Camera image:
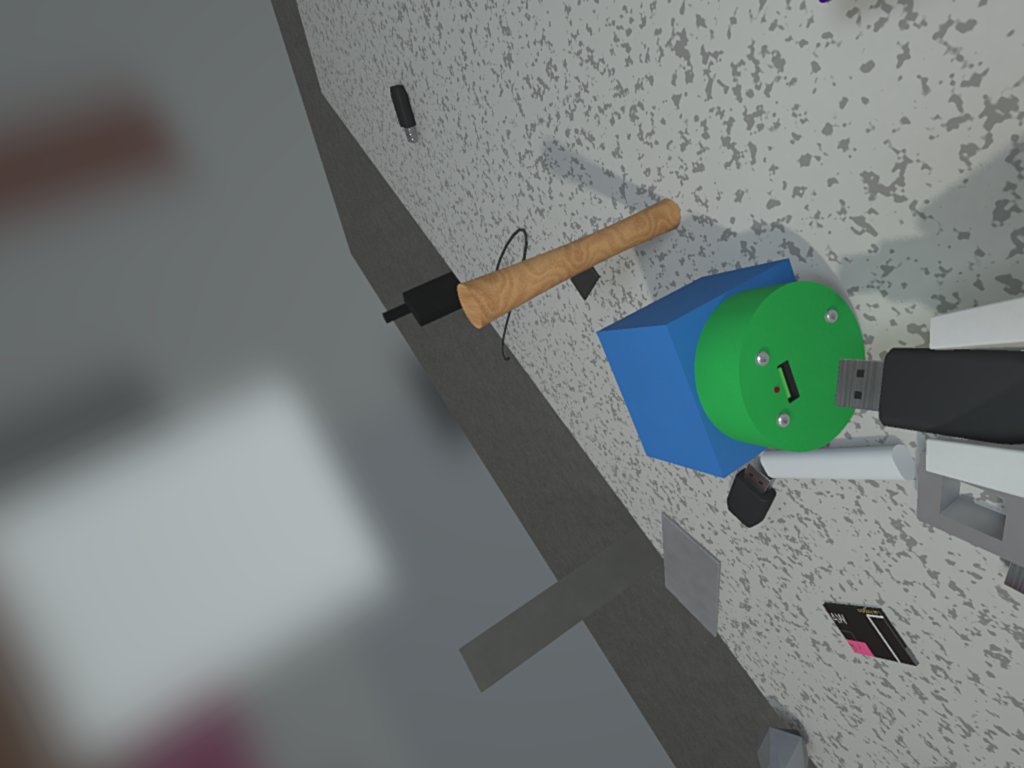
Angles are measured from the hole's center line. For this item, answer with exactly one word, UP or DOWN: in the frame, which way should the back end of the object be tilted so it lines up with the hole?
UP

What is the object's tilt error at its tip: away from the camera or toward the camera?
The tip is off by 3.8° toward the camera.

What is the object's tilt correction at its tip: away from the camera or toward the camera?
The tip needs 3.8° away from the camera.

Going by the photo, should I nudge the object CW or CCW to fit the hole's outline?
Nudge it 28.0° CCW.

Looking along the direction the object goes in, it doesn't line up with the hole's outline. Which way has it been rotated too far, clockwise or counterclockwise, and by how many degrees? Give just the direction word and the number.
clockwise 28.0

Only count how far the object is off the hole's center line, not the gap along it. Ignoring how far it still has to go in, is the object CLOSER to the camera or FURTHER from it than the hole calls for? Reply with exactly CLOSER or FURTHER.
CLOSER
